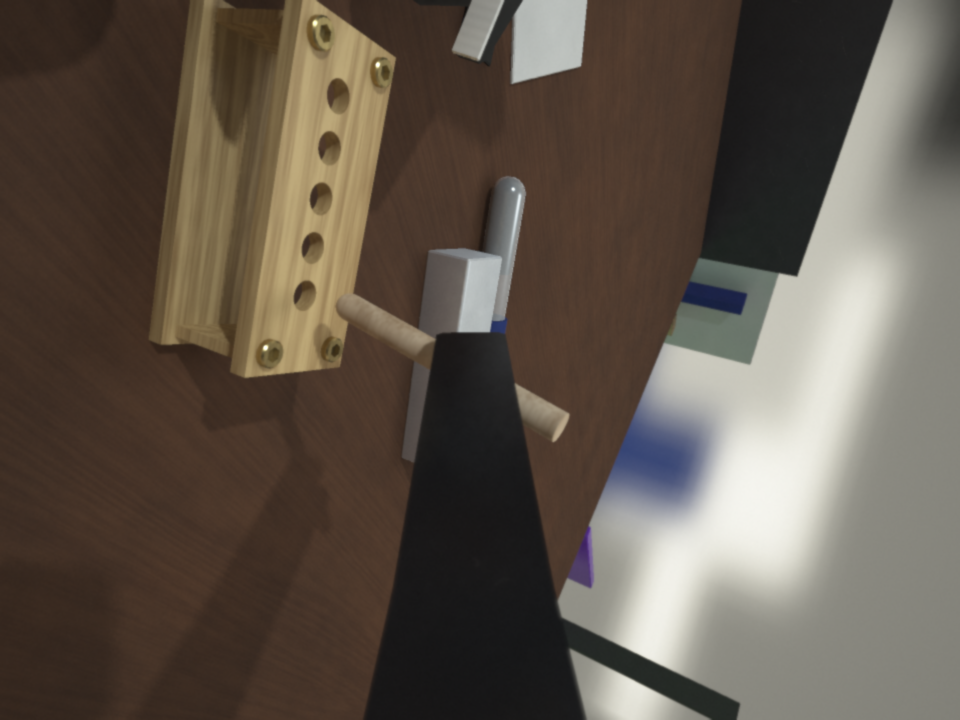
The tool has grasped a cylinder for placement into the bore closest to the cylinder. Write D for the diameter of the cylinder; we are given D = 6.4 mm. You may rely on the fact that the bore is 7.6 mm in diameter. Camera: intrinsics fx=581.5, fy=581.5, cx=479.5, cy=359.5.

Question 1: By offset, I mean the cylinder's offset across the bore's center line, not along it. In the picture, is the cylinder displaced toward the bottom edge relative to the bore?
No
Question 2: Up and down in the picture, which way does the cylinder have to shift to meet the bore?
Down
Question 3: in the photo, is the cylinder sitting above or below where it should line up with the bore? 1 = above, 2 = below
1
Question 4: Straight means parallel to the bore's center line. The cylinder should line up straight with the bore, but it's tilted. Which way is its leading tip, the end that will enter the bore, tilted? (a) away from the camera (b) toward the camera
b
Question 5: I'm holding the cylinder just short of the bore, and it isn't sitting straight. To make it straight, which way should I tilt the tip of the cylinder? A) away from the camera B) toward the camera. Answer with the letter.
A
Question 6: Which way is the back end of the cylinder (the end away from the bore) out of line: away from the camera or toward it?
Away from the camera
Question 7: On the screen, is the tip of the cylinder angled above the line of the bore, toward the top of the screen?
Yes
